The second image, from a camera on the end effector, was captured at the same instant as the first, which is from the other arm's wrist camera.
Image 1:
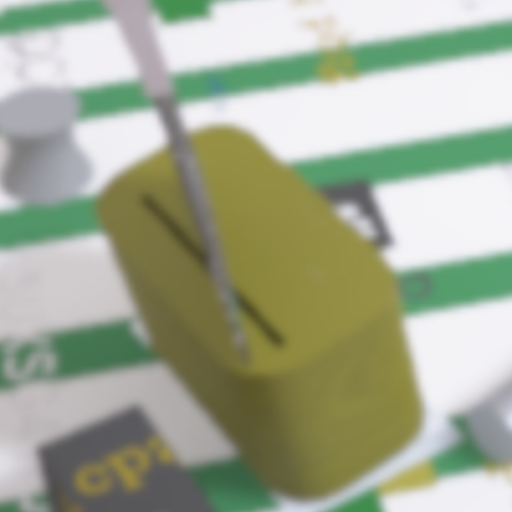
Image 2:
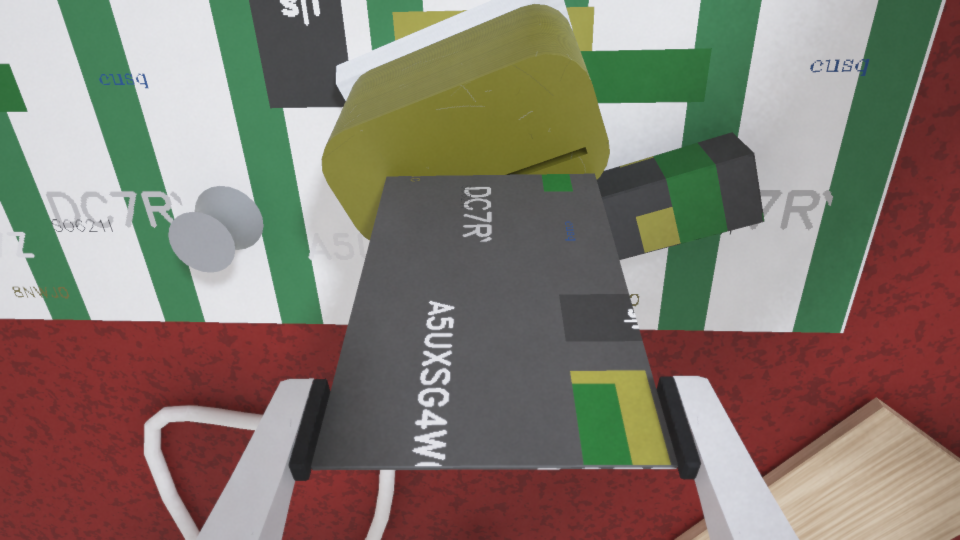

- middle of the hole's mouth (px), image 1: (209, 266)
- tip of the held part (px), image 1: (223, 266)
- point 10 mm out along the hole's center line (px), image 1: (196, 231)
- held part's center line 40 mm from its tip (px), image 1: (171, 115)
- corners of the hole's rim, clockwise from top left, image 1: (140, 199), (148, 194), (286, 341), (277, 347)
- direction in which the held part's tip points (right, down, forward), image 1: [0.21, 0.67, 0.71]
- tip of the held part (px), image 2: (490, 176)
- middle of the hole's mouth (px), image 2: (485, 185)
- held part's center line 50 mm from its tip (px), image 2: (491, 304)
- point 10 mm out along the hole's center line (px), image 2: (485, 205)
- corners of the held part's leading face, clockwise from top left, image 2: (391, 175), (589, 173), (589, 176), (392, 178)
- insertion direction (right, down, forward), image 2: [0.01, -0.62, 0.78]
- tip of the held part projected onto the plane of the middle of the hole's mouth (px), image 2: (490, 175)
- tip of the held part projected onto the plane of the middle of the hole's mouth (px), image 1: (224, 267)
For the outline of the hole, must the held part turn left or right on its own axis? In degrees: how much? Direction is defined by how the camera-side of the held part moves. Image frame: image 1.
right, 20.8°
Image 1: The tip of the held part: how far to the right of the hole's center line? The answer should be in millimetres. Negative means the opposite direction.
3
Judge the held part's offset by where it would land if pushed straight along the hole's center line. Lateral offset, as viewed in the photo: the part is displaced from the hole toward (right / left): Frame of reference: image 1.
Right
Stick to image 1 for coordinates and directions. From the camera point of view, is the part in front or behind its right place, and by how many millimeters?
In front, 2 mm
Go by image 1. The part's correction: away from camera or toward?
Away from the camera.
